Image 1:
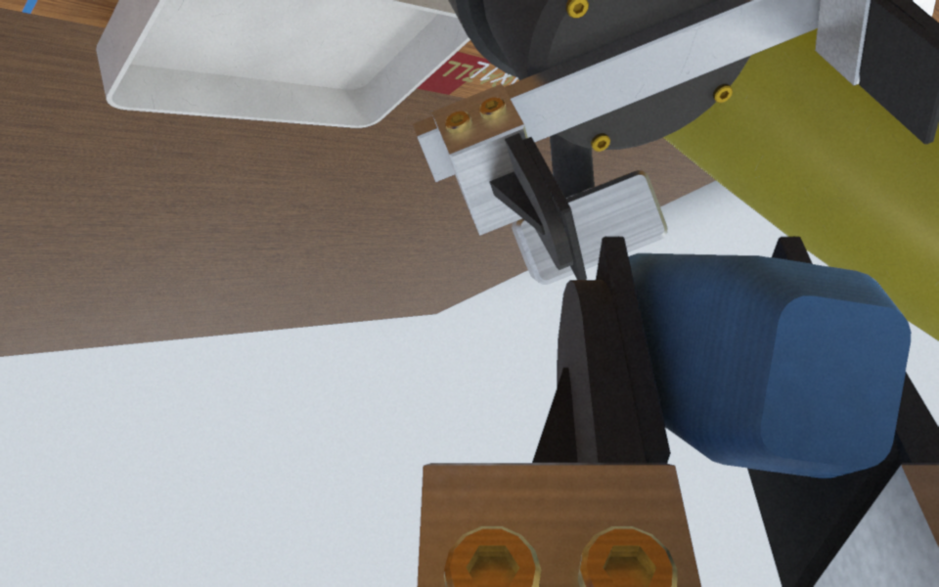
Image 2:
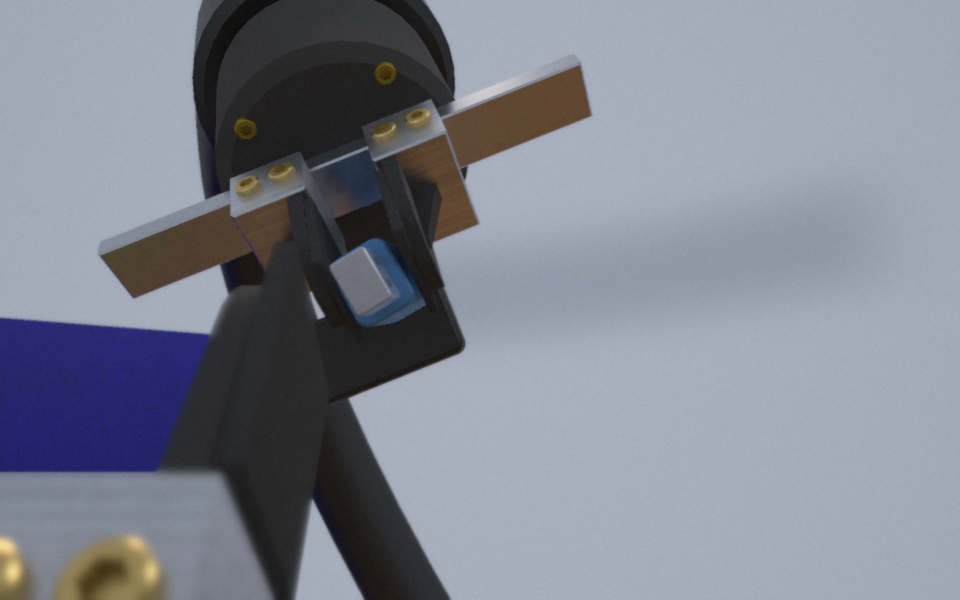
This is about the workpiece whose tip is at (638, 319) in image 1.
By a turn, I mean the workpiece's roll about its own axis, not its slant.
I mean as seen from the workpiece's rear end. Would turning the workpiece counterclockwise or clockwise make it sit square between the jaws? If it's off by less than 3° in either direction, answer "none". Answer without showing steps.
Counterclockwise
